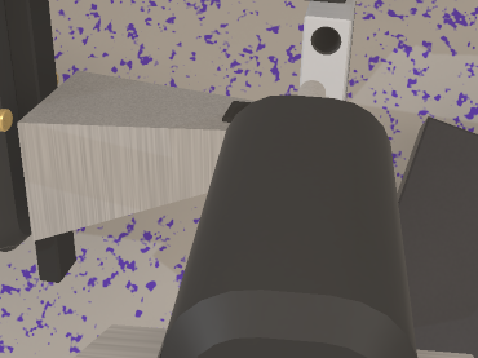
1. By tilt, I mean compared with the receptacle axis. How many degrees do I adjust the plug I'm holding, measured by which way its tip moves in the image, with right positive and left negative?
4°
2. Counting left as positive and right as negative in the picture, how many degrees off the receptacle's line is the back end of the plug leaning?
-4°
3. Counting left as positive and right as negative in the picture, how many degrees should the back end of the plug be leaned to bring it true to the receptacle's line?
4°
